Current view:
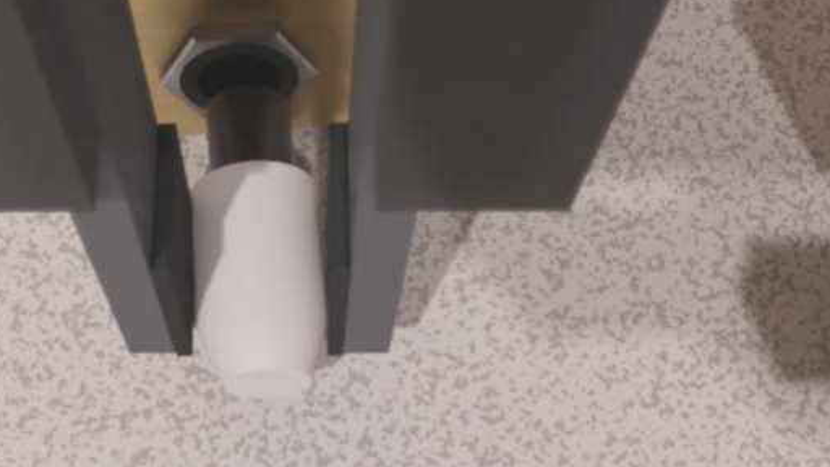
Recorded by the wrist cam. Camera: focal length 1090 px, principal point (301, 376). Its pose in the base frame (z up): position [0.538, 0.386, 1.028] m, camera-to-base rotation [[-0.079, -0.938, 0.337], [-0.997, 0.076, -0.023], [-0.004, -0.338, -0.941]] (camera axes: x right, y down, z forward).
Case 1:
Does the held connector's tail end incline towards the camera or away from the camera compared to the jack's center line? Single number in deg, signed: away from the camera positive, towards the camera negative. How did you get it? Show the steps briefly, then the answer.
If it were straight, the held connector would be seen about 56° from end-on
It's seen about 56° from end-on
Its tail end leans 56 - 56 = 0°
Answer: 0
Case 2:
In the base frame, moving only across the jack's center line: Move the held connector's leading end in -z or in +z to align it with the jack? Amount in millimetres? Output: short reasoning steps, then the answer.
Move right ≈ -0.8 mm, along [0.00, -1.00, -0.01]
Move away from the camera ≈ -0.4 mm, along [0.00, 0.01, -1.00]
z: -0.8 × -0.01 + -0.4 × -1.0 = 0.4 mm
Answer: 0.4 mm +z
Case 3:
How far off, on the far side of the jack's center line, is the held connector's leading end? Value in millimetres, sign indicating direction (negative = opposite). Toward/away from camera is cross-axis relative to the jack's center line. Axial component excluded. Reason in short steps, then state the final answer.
Leading end at (247, 100), jack at (239, 80)
Gap along the axis ≈ 2.8 mm
Pushed straight in, it lands at (245, 82)
Its miss has a component of 1.9 px away from the camera
Scale that way ≈ 4.54 px/mm
Offset = 1.9 / 4.54 = 0.4 mm
Answer: 0.4
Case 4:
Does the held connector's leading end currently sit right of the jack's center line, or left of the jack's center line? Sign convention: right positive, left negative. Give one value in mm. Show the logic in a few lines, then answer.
Leading end at (247, 100), jack at (239, 80)
Gap along the axis ≈ 2.8 mm
Pushed straight in, it lands at (245, 82)
Its miss has a component of 6.2 px right
Scale that way ≈ 7.64 px/mm
Offset = 6.2 / 7.64 = 0.8 mm
Answer: 0.8
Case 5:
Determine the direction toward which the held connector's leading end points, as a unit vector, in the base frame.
[1.00, 0.00, 0.00]
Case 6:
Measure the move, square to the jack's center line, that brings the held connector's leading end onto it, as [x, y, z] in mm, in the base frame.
[0.0, 0.8, 0.4]
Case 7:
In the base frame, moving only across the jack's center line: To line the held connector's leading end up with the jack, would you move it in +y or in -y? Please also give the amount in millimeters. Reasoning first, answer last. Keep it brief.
Move right ≈ -0.8 mm, along [0.00, -1.00, -0.01]
Move away from the camera ≈ -0.4 mm, along [0.00, 0.01, -1.00]
y: -0.8 × -1.0 + -0.4 × 0.01 = 0.8 mm
Answer: 0.8 mm +y
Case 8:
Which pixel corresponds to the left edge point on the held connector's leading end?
(217, 101)
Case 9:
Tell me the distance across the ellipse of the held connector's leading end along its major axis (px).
59
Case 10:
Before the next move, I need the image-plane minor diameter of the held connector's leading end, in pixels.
34
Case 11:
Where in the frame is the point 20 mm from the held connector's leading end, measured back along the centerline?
(257, 237)
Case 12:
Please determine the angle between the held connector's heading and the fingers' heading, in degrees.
90
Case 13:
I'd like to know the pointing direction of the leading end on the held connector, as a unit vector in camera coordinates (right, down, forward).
[-0.08, -0.94, 0.34]
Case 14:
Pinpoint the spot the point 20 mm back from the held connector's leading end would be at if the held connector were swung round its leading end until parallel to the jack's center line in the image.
(257, 237)
